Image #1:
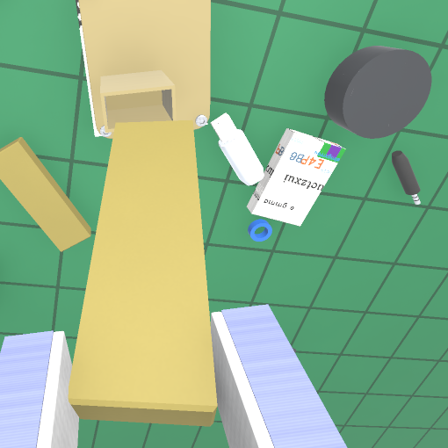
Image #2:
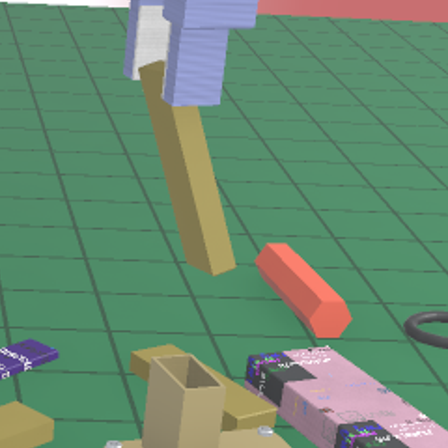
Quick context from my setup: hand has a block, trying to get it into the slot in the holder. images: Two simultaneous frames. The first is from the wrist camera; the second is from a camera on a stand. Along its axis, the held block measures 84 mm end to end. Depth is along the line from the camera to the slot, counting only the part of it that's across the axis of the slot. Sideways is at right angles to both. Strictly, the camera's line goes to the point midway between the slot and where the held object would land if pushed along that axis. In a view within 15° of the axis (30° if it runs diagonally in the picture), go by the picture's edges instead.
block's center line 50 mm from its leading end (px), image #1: (149, 255)
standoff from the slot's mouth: 46.6 mm
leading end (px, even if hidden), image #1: (154, 132)
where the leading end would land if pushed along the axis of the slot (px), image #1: (141, 100)
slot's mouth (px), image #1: (139, 109)
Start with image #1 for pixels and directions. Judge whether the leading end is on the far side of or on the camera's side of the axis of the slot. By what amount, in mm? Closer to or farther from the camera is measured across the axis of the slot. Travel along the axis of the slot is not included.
camera's side, 3.6 mm
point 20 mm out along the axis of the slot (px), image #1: (143, 122)
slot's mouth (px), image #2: (188, 371)
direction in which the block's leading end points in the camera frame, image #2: [0.28, 0.91, 0.31]
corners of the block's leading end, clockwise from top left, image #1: (118, 123), (190, 120), (189, 142), (121, 144)
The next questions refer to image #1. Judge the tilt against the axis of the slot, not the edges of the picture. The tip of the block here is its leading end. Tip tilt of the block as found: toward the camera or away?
As found, the tip is tilted 14° toward the camera.
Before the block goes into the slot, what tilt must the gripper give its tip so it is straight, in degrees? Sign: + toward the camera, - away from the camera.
-14°
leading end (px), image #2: (211, 266)
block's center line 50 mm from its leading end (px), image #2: (182, 149)
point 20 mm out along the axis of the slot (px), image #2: (193, 327)
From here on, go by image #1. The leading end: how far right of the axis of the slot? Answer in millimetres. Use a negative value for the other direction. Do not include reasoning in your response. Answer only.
2.3
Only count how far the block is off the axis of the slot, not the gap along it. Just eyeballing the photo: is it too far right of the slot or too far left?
It's too far right.
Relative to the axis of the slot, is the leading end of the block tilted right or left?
right
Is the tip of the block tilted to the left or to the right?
The tip is tilted to the right.
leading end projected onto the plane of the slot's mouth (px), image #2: (198, 372)
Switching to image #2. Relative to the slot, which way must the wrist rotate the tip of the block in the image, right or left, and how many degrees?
Left, 20 degrees
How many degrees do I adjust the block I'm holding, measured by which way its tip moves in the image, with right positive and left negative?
-20°
